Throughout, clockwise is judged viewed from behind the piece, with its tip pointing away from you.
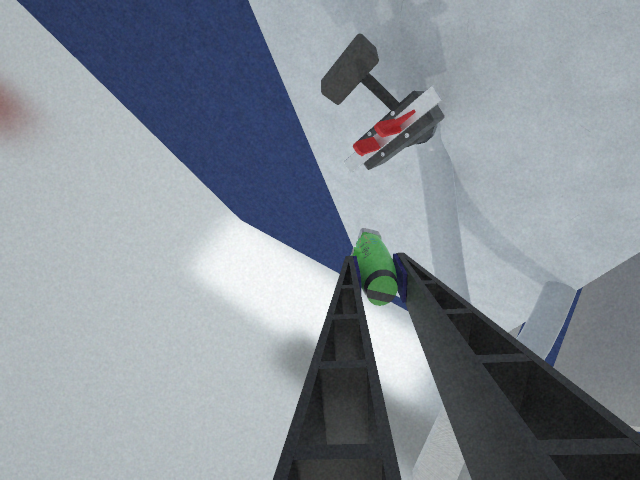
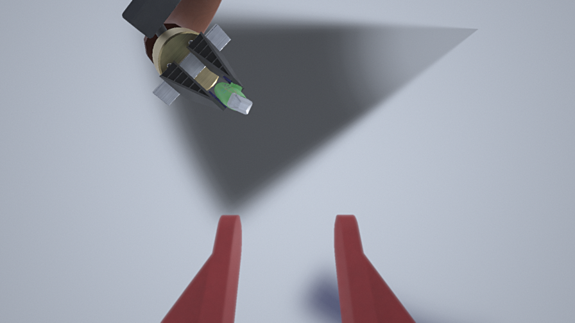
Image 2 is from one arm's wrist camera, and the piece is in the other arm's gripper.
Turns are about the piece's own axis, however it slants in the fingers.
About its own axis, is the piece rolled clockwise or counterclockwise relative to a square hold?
Clockwise
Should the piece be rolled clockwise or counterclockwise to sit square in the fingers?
Counterclockwise
